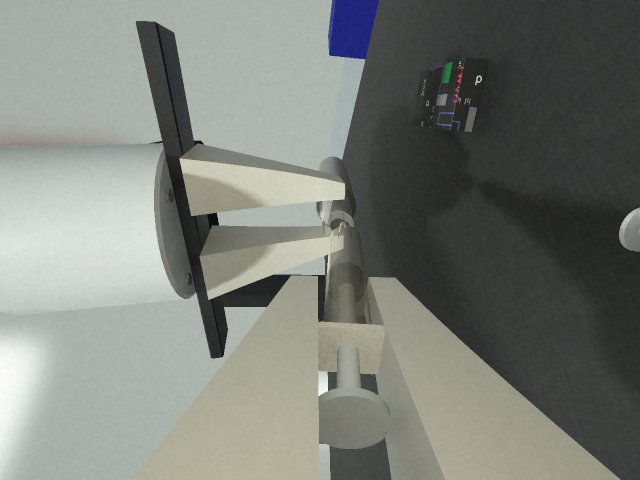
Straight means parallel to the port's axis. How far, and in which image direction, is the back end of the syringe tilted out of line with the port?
3° to the left

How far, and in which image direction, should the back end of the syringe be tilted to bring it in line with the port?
3° to the right

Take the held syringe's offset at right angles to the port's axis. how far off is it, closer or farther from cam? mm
closer, 2.0 mm

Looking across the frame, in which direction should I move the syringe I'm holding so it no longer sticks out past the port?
To the left.
